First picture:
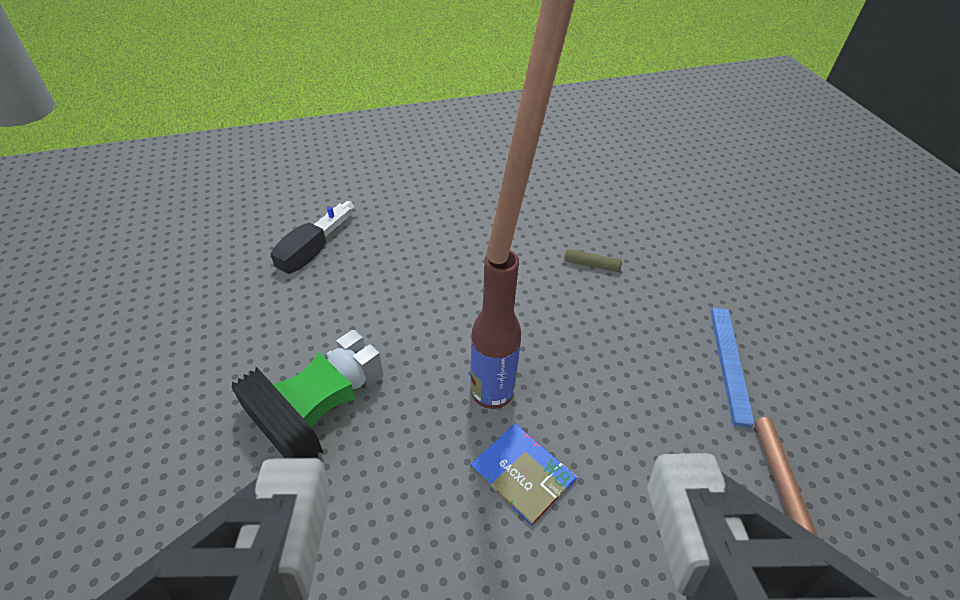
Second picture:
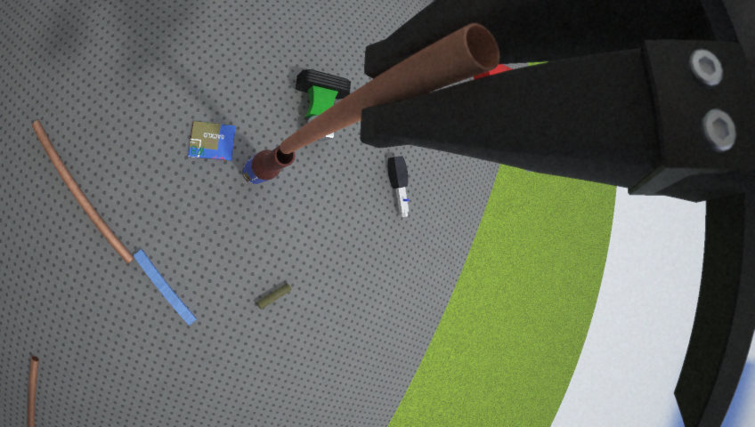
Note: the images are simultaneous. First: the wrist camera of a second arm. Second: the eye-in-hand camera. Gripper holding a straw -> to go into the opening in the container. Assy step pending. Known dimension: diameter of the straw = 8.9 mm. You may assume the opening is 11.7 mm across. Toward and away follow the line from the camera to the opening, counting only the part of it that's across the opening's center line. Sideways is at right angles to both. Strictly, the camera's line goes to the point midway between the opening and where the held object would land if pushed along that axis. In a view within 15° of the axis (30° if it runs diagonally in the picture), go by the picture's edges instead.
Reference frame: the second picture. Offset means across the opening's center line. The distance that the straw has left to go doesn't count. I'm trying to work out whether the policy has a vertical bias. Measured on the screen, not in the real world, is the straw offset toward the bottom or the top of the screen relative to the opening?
Top
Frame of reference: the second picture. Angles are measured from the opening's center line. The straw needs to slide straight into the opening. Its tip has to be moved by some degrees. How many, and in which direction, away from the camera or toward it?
7.2 degrees, toward the camera.
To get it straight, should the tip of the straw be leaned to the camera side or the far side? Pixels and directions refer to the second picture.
Lean it 7.2° to the camera side.
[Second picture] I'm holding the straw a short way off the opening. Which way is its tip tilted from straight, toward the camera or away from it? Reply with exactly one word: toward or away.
away
